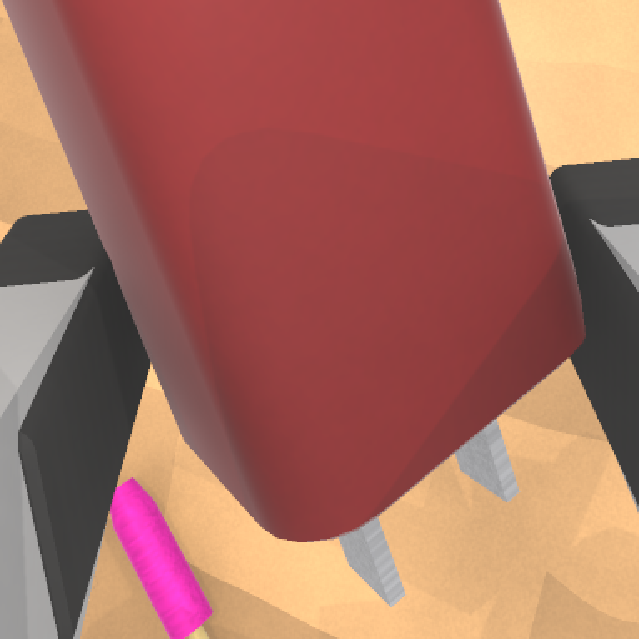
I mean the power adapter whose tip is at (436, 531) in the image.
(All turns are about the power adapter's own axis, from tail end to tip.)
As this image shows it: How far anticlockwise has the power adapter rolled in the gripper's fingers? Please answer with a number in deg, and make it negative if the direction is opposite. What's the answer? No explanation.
+31
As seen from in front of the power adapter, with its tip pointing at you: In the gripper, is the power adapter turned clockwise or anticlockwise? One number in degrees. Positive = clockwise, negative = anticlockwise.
+31
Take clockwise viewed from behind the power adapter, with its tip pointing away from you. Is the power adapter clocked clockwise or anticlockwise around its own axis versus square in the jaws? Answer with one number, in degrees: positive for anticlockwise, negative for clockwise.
+31
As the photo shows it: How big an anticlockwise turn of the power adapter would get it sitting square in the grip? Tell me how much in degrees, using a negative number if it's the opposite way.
-31
